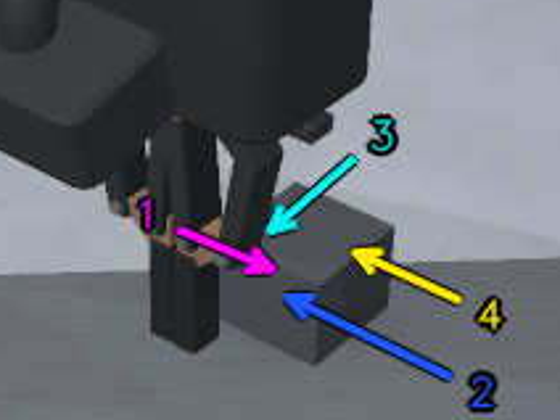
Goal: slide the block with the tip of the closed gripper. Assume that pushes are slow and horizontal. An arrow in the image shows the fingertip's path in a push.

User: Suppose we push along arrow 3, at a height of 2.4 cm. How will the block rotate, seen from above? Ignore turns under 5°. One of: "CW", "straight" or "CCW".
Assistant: CCW
